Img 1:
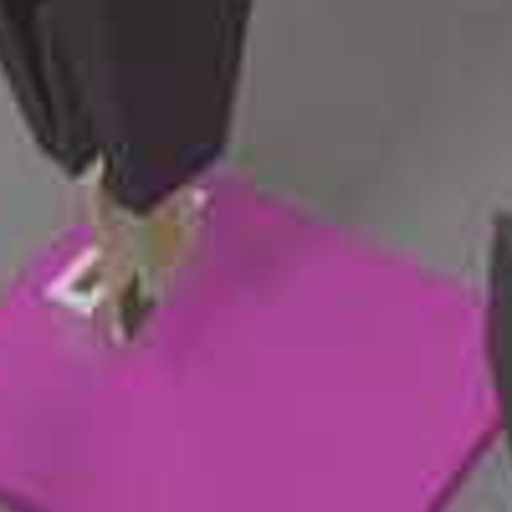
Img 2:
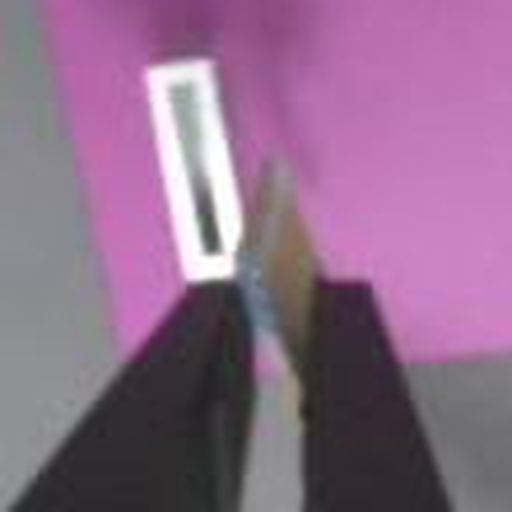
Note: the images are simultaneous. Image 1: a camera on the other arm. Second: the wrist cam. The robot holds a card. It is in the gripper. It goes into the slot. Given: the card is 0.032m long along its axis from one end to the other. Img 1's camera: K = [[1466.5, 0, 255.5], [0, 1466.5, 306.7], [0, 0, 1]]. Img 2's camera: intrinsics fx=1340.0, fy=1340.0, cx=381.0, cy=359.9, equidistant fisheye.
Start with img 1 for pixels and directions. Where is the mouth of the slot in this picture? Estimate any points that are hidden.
(128, 239)

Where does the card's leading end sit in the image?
(158, 288)

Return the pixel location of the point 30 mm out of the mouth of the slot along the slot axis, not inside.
(105, 97)

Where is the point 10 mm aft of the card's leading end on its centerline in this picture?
(150, 240)

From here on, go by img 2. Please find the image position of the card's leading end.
(302, 235)

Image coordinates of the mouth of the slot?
(197, 173)

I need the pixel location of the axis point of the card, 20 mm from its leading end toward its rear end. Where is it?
(287, 304)

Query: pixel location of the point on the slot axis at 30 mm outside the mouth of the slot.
(165, 276)

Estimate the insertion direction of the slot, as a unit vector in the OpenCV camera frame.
[0.00, -0.51, 0.86]

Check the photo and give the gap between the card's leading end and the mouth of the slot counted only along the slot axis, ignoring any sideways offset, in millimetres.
4.7

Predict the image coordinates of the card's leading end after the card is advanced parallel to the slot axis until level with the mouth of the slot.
(304, 220)

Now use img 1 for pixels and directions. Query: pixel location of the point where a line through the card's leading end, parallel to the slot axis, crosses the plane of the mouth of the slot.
(161, 308)

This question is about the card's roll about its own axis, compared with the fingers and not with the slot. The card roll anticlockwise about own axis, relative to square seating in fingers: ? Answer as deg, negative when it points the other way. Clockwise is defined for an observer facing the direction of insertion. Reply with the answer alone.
18.0

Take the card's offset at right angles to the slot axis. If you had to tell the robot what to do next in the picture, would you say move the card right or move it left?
I'd say move it left.

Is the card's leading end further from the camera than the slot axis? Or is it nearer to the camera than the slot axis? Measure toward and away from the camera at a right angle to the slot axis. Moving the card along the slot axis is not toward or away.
Nearer

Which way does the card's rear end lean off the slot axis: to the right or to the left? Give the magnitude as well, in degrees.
0.6° left

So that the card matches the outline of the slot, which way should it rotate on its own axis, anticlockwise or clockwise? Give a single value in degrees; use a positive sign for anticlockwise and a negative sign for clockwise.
-11.0

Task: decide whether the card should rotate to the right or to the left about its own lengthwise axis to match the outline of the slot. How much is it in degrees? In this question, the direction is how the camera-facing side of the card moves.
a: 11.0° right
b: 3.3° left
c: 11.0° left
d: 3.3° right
c
